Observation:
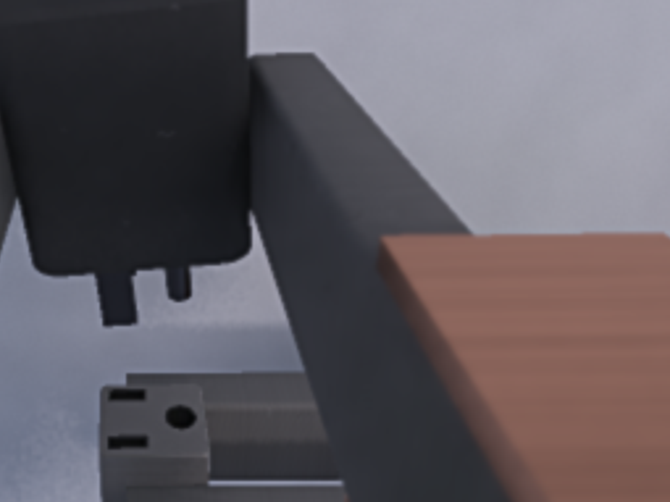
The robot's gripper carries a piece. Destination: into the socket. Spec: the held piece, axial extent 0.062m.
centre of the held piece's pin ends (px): (148, 297)
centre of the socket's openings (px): (152, 417)
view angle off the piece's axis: 46.3 deg
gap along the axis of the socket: 31.4 mm
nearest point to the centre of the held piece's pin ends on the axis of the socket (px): (150, 290)
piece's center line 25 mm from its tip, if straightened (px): (146, 177)
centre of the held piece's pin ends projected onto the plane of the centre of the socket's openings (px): (149, 425)
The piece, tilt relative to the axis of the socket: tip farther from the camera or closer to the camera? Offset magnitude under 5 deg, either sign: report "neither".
farther
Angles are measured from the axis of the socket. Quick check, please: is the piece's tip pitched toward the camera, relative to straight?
No
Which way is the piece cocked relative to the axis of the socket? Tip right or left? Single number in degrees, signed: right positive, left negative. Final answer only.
4.4
